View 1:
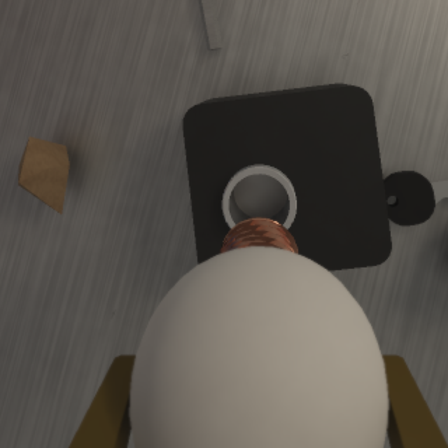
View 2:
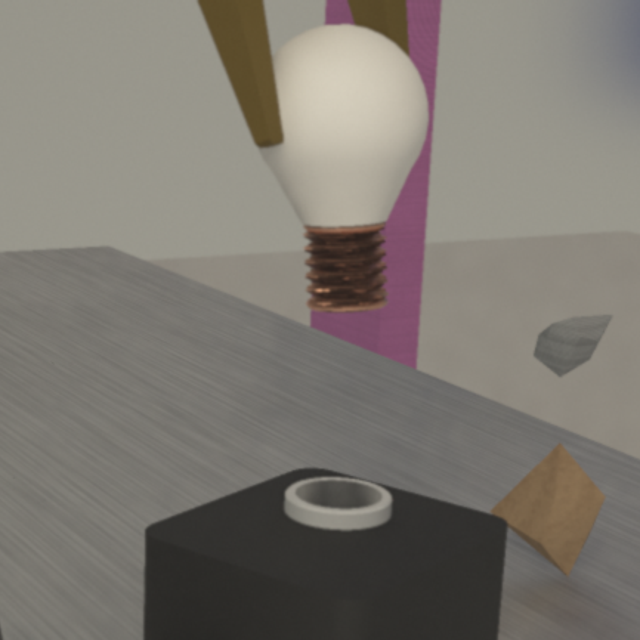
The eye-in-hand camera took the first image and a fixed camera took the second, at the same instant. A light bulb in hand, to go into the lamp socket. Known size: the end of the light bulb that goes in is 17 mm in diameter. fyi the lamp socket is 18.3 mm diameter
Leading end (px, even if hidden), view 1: [258, 253]
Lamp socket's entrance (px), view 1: [259, 204]
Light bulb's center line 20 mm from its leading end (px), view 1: [258, 307]
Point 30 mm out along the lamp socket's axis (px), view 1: [255, 239]
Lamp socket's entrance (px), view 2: [338, 494]
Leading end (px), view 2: [347, 305]
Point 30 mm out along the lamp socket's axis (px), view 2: [346, 354]
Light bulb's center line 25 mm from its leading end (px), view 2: [342, 180]
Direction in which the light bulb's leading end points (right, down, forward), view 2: [0.04, 0.97, 0.23]
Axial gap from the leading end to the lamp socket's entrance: 40.4 mm
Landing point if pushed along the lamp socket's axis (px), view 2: [337, 495]
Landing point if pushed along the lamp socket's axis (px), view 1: [263, 202]
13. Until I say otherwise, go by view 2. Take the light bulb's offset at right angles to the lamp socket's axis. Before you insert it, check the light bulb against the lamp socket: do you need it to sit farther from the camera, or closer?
Farther
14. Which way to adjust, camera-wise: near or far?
Far.
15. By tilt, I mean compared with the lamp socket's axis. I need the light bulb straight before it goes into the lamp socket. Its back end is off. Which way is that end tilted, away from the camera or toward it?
Away from the camera.
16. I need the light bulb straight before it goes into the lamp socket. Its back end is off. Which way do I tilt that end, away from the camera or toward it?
Toward the camera.
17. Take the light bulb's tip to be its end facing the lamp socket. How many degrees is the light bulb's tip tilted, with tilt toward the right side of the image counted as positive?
5°
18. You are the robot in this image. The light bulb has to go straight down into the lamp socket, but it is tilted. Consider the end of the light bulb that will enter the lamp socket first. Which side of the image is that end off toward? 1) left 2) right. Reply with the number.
2
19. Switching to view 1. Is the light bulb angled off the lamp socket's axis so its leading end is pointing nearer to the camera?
Yes
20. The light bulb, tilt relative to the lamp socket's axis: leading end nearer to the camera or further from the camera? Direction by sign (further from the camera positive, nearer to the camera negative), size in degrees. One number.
-5
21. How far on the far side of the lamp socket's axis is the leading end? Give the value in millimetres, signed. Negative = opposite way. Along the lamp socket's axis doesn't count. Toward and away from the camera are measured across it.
-0.7
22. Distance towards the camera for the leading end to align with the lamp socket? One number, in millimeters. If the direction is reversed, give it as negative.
-0.7
